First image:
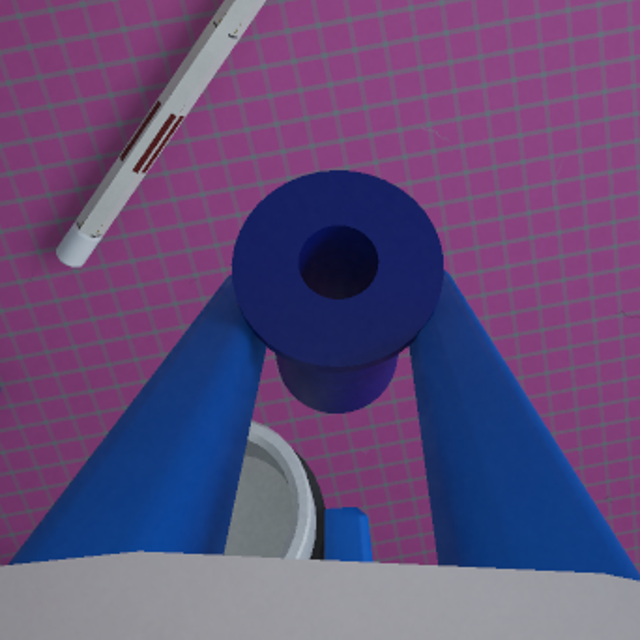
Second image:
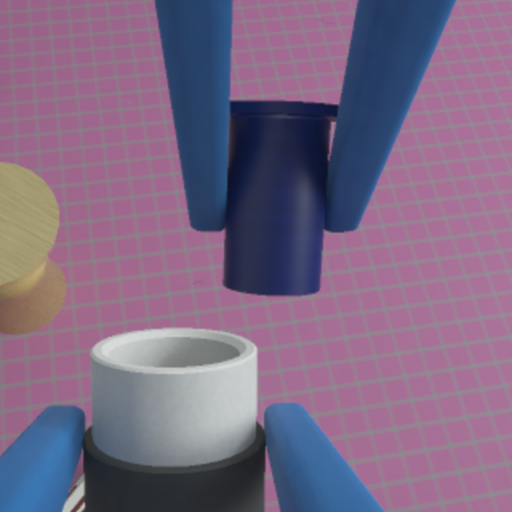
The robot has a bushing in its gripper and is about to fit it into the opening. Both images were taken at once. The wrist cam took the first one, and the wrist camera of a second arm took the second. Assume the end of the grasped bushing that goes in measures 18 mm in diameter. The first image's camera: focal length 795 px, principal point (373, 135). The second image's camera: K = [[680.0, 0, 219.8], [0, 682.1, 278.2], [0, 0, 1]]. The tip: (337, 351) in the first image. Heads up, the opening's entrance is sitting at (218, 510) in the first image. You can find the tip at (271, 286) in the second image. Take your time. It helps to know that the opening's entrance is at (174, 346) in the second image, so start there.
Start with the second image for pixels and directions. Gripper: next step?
Swing the bushing's tail end 2° left, pivoting on its tip. Shift the bushing 16 mm left and 21 mm towards the camera. Then push it straight in.
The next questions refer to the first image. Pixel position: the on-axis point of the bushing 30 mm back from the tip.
(338, 269)
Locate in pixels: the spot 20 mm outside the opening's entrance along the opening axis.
(192, 481)
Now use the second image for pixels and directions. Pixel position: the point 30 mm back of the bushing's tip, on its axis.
(280, 119)
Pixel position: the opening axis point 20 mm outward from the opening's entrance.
(173, 218)
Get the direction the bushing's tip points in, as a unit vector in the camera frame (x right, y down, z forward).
[-0.04, 0.98, 0.18]
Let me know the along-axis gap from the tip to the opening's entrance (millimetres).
6 mm
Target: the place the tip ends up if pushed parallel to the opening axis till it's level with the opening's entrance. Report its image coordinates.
(270, 318)
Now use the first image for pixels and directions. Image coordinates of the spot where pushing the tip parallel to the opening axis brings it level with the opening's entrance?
(338, 365)
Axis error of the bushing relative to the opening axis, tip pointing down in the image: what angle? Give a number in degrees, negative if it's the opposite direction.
-1
